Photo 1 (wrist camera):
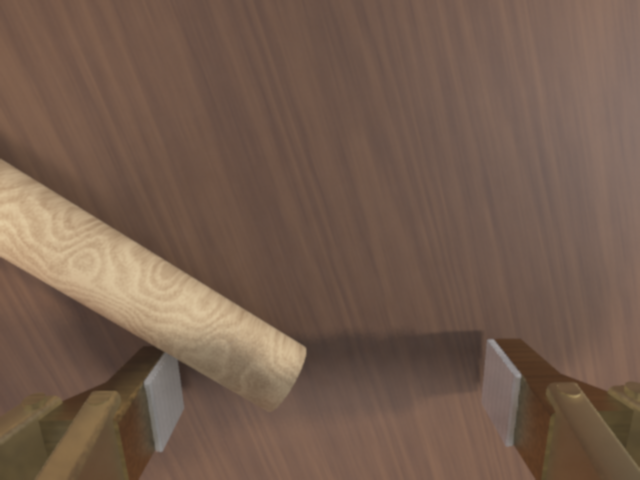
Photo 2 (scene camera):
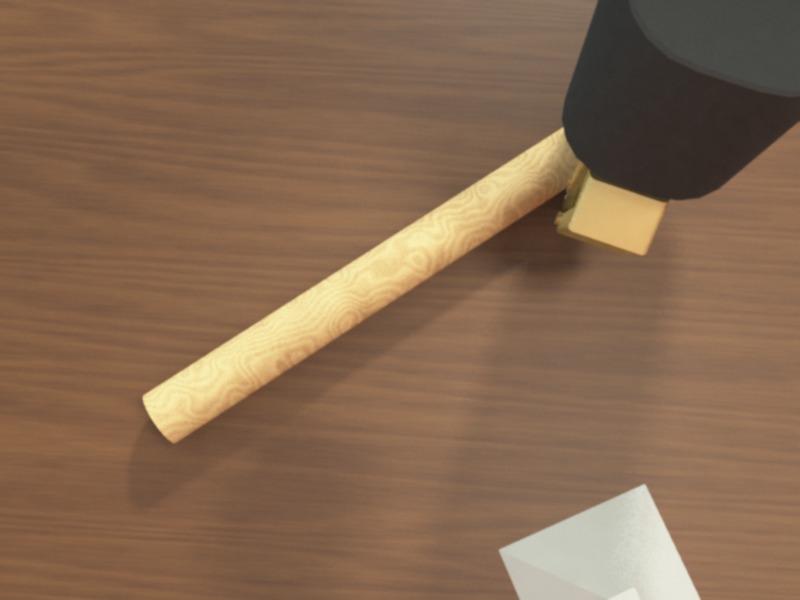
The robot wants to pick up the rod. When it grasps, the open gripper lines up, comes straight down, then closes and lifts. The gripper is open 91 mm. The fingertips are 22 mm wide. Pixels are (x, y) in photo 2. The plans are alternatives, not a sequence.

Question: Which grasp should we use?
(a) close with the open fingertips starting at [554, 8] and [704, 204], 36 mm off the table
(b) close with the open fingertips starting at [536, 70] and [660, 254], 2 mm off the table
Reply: (b)
